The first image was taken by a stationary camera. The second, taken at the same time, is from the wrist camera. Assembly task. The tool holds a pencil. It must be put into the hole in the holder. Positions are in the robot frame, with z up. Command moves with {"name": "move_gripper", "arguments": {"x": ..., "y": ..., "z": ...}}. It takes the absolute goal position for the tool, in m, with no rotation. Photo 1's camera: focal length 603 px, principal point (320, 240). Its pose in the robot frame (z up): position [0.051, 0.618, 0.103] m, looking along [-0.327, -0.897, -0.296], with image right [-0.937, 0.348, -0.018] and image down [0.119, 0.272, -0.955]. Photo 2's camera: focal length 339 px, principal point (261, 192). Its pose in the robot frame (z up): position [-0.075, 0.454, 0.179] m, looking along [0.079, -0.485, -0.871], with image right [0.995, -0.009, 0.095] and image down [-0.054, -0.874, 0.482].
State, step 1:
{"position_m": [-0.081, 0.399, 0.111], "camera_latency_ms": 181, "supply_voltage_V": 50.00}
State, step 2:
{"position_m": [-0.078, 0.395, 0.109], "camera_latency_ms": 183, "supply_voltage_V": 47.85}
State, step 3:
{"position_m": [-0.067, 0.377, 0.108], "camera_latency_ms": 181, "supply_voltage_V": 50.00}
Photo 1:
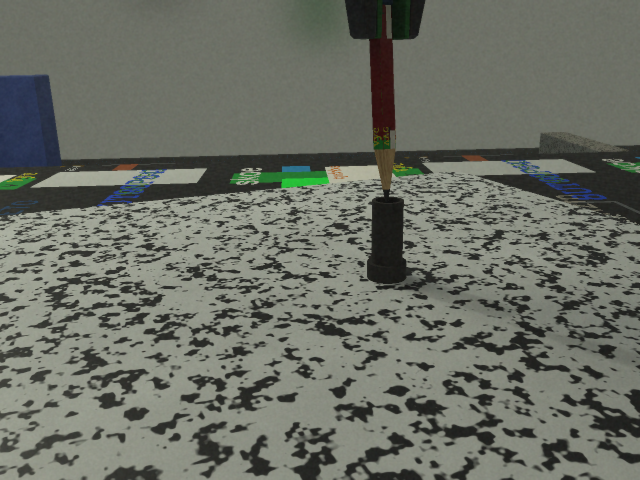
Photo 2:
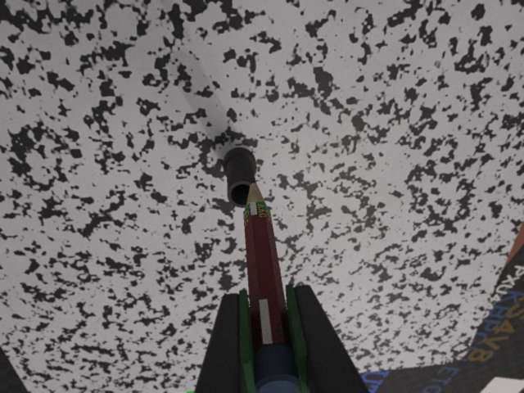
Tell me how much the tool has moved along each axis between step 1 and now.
[0.014, -0.022, -0.003]
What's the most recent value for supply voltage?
50.00 V
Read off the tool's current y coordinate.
0.377
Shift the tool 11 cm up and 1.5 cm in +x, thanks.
{"name": "move_gripper", "arguments": {"x": -0.052, "y": 0.377, "z": 0.218}}
